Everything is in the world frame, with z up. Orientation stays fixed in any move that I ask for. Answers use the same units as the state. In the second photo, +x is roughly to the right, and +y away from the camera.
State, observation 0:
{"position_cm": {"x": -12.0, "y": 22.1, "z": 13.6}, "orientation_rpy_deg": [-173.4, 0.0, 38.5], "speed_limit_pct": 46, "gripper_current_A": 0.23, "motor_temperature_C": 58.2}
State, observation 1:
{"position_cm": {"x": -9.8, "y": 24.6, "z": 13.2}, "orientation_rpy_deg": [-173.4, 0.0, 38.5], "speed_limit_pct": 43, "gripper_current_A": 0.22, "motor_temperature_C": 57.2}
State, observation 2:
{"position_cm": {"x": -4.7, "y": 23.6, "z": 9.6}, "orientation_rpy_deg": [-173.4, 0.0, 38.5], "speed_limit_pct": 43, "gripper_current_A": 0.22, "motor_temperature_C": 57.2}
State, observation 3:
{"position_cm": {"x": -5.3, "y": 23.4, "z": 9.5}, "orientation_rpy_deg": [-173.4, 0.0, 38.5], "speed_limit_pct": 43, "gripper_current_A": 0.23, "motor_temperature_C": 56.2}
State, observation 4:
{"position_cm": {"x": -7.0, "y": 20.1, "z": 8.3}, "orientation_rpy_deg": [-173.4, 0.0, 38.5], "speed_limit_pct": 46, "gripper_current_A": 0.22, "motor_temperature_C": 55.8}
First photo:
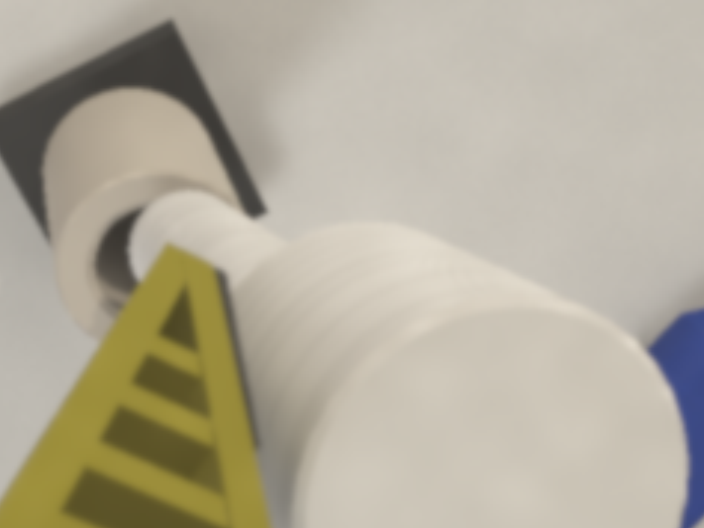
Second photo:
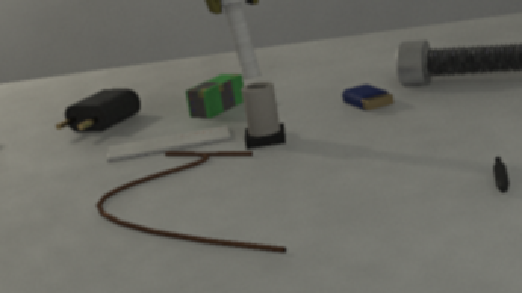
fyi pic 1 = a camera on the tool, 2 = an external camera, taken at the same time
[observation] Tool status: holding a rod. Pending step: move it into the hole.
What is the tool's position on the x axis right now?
-7.0 cm
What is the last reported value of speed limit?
46%
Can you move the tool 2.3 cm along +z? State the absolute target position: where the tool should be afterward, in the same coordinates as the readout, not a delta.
{"x": -7.0, "y": 20.1, "z": 10.6}
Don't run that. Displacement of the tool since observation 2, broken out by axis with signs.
{"x": -2.3, "y": -3.5, "z": -1.3}
